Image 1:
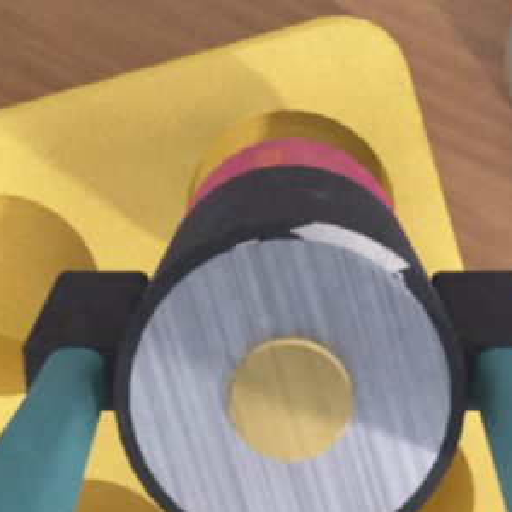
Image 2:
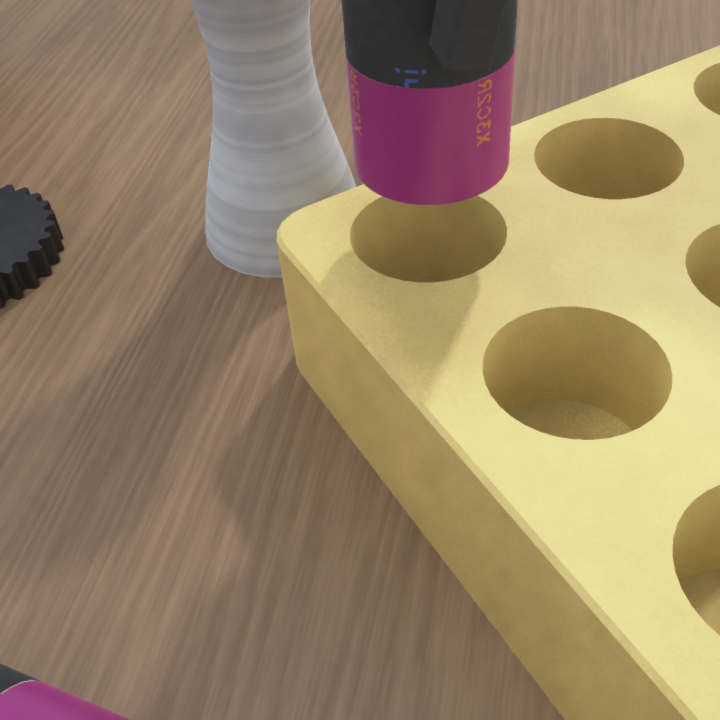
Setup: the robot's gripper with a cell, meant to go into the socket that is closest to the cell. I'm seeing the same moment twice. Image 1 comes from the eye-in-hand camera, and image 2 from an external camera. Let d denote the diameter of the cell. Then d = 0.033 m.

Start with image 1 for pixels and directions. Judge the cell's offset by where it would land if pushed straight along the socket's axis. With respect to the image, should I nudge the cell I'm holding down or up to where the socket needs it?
up
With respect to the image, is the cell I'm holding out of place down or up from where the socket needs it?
down
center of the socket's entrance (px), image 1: x=290, y=214
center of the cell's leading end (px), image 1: x=290, y=245
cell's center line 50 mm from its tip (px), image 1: x=290, y=356
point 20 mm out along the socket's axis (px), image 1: x=289, y=240
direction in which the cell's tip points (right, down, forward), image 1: [0.00, -0.09, 1.00]
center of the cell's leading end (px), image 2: x=431, y=161
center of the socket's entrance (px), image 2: x=427, y=231
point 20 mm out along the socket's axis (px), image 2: x=426, y=156
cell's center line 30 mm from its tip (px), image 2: x=429, y=28
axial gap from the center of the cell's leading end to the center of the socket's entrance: 18.5 mm
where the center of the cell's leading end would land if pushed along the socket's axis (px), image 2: x=432, y=230
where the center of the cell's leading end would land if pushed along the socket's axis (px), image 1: x=290, y=220
